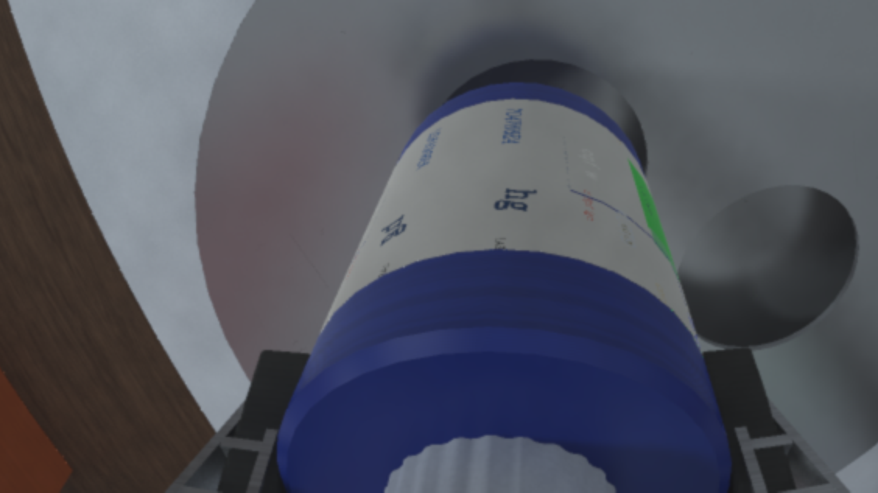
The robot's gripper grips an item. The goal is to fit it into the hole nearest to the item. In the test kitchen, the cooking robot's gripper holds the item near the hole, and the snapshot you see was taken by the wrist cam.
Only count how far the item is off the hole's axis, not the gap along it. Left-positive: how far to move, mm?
-5 mm
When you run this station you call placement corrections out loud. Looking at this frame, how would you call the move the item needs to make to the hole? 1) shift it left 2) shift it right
2
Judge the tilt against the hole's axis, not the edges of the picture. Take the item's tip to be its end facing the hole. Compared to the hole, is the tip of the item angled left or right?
Right.
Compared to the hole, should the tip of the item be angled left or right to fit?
Left.
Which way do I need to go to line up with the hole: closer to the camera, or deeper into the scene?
Deeper into the scene.
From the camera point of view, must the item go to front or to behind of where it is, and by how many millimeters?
To behind, 3 mm
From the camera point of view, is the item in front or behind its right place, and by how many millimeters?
In front, 3 mm
